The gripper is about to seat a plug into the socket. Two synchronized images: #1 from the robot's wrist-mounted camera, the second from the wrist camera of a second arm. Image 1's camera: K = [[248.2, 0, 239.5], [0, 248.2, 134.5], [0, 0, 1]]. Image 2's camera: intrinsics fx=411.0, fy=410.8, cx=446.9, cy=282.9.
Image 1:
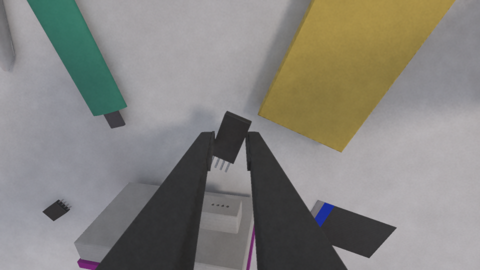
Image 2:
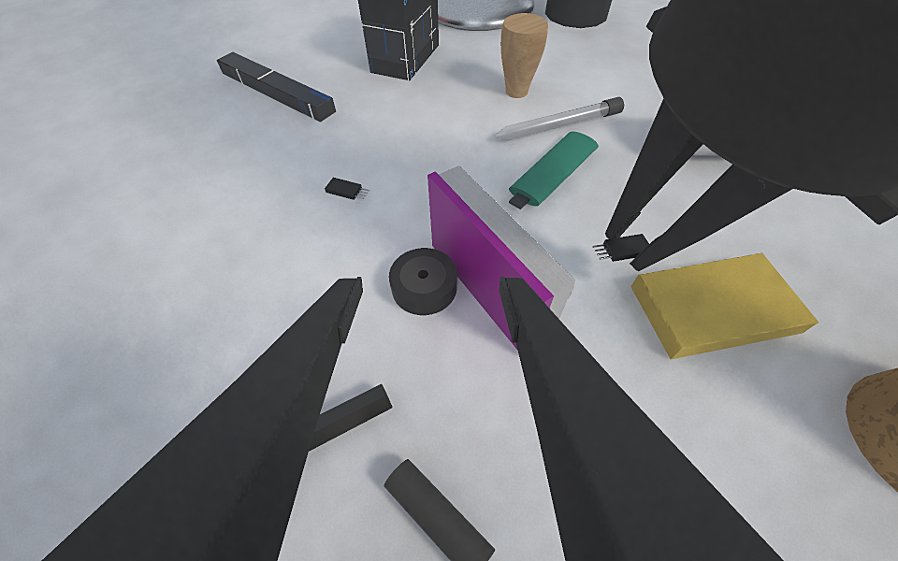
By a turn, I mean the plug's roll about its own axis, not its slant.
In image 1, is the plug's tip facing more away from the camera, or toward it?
away
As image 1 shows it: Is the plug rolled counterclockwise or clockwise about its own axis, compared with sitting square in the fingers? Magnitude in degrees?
12 degrees clockwise
